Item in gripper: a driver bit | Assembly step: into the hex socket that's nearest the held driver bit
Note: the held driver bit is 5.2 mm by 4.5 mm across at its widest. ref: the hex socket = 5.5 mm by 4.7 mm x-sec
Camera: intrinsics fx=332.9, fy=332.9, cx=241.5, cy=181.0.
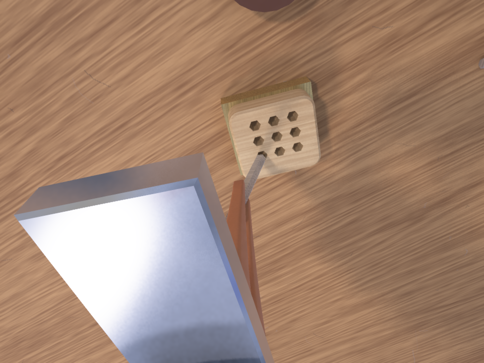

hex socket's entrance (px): (262, 155)
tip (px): (260, 158)
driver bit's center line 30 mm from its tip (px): (246, 187)
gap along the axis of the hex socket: 2.4 mm
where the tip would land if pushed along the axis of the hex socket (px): (260, 156)
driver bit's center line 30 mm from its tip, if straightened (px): (269, 192)
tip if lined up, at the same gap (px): (262, 158)
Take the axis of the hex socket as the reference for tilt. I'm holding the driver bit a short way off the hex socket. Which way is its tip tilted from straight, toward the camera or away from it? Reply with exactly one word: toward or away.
away
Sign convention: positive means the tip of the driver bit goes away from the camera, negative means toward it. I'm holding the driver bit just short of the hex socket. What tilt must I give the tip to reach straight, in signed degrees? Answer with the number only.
-8.3
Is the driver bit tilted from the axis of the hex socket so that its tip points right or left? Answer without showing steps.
right
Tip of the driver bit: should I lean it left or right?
Left.
